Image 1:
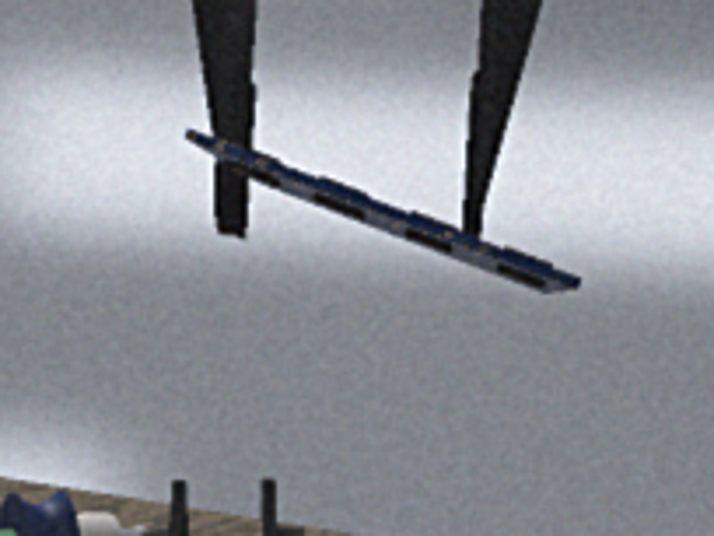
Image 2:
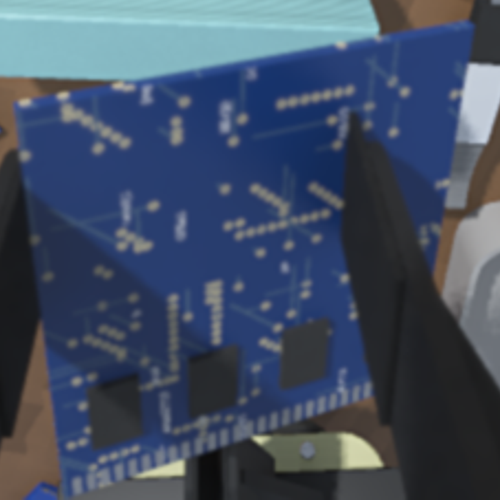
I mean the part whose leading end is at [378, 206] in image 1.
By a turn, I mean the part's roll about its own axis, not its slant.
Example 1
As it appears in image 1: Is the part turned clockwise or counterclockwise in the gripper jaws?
clockwise

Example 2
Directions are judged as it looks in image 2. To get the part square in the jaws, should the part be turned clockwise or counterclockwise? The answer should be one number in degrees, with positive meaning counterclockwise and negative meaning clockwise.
-18

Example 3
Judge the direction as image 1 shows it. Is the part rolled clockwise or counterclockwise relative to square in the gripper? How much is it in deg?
18° clockwise

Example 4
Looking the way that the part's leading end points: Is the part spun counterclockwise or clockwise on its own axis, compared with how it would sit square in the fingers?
counterclockwise
